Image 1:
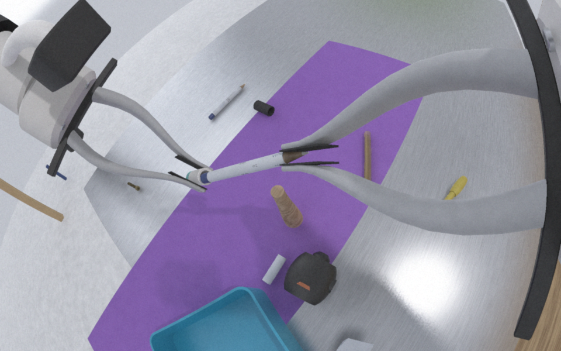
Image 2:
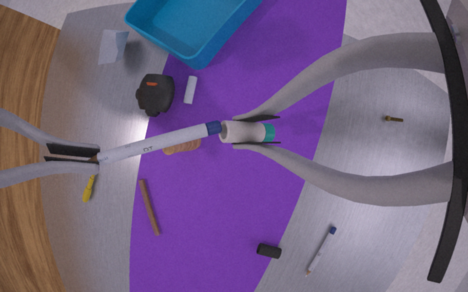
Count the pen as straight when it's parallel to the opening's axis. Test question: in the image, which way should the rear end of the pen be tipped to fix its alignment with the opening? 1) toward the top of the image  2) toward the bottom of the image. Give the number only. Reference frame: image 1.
2
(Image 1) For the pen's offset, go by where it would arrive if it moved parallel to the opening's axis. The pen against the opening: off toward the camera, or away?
toward the camera
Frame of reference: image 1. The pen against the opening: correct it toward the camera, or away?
away
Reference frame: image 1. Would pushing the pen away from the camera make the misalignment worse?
No
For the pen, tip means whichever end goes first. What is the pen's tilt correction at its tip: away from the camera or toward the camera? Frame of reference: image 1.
The tip needs 20° away from the camera.
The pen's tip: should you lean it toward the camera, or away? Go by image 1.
away
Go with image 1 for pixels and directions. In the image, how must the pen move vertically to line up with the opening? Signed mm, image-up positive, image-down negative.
+2 mm
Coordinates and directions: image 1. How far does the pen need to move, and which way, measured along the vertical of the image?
2 mm toward the top
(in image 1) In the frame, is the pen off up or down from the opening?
down
